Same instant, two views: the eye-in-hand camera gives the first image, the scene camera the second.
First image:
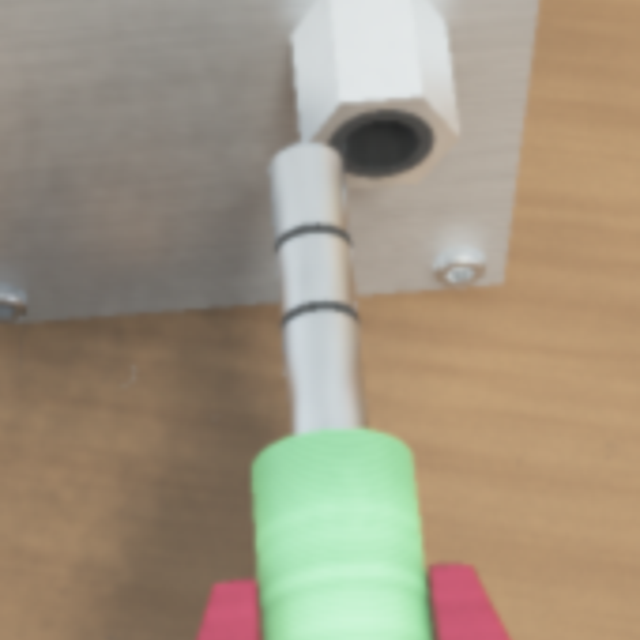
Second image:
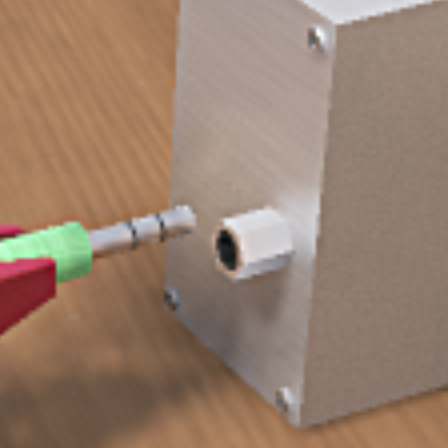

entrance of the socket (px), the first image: [381, 144]
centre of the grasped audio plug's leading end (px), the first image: [305, 158]
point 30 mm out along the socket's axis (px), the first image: [412, 433]
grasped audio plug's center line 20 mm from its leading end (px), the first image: [322, 358]
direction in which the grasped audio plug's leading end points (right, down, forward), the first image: [-0.07, -0.91, 0.41]
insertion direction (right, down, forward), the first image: [-0.07, -0.91, 0.41]
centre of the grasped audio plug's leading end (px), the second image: [191, 218]
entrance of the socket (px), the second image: [227, 250]
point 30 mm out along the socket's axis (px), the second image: [115, 281]
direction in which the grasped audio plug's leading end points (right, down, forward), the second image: [0.93, -0.27, 0.27]
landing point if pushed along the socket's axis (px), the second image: [213, 212]
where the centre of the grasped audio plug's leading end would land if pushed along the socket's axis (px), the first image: [301, 103]
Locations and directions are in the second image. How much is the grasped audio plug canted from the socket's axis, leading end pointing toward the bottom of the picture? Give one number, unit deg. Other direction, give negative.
0
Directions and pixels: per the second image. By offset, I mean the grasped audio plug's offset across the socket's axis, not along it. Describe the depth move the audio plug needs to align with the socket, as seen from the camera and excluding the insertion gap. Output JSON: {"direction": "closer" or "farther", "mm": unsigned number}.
{"direction": "closer", "mm": 2}
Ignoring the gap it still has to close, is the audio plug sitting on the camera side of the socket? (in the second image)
No
